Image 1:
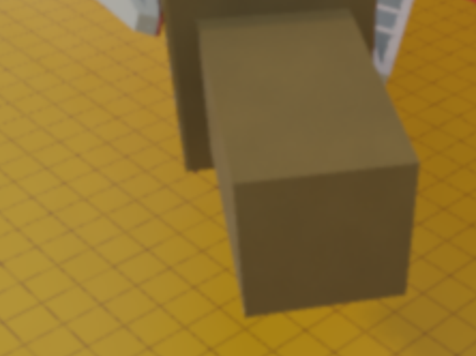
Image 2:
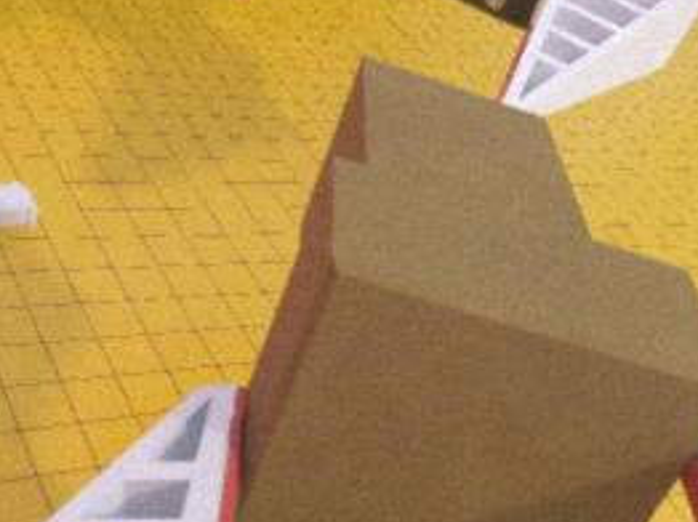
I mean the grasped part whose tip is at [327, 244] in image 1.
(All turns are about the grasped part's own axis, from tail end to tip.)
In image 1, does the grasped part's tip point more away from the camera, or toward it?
toward
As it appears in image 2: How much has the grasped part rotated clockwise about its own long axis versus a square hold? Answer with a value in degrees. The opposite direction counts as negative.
+19.7
